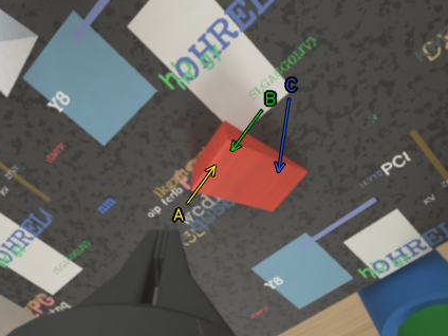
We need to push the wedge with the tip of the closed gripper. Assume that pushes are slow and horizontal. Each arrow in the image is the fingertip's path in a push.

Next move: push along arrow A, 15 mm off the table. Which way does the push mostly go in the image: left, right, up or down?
up

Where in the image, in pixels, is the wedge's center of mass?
[239, 168]

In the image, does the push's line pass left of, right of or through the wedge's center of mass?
Left of it

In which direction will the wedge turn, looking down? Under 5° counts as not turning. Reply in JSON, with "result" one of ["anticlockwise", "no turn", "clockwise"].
{"result": "clockwise"}
